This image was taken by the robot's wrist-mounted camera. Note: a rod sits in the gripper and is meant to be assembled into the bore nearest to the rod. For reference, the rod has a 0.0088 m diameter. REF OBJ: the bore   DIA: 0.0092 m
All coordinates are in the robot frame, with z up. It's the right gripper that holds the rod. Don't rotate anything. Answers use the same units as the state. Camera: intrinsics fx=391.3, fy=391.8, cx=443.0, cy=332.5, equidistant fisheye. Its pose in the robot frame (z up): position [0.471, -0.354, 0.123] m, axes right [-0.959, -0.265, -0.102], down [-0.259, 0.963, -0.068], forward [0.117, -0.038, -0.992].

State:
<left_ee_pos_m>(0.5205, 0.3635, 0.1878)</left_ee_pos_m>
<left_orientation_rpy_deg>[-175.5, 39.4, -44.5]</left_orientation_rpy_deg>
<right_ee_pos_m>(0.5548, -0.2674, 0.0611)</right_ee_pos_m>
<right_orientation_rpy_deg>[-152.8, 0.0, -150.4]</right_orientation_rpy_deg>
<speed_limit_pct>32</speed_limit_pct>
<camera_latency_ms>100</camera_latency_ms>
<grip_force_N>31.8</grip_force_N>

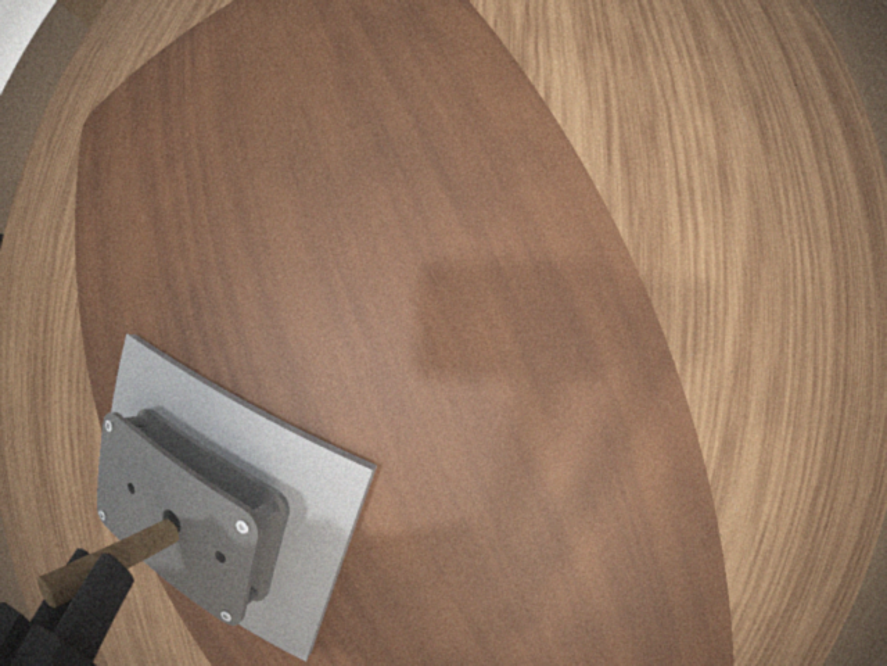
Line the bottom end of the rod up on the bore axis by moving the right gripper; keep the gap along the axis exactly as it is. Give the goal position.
(0.5572, -0.2687, 0.0611)

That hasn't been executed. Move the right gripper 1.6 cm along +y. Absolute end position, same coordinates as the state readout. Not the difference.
(0.5548, -0.2514, 0.0611)
